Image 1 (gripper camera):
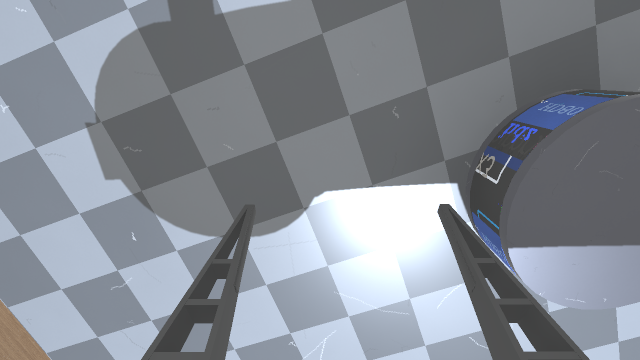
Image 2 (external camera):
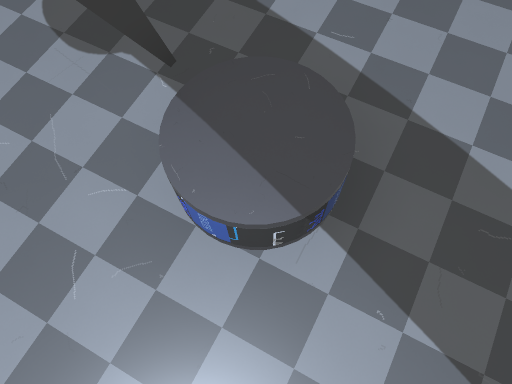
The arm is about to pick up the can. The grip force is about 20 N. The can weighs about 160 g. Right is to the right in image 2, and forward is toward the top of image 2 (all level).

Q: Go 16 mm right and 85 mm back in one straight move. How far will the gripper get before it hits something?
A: About 24 mm
